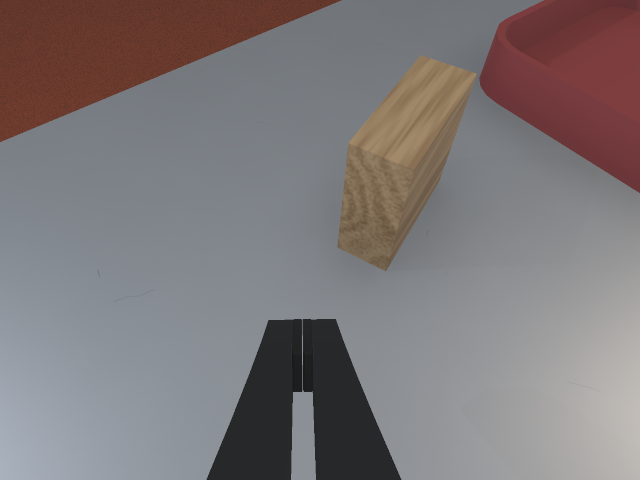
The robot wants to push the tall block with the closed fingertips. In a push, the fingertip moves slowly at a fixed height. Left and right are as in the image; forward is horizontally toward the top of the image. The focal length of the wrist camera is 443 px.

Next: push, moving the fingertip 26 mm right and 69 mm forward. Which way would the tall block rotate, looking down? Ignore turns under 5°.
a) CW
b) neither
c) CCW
b

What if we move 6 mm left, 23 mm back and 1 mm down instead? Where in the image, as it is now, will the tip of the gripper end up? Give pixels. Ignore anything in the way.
(276, 423)

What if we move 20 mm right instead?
(374, 337)

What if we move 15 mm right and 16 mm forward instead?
(353, 286)

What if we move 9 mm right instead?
(336, 336)

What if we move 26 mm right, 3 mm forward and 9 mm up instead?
(402, 314)

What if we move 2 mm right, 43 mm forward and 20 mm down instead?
(311, 250)

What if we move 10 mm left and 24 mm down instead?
(270, 366)
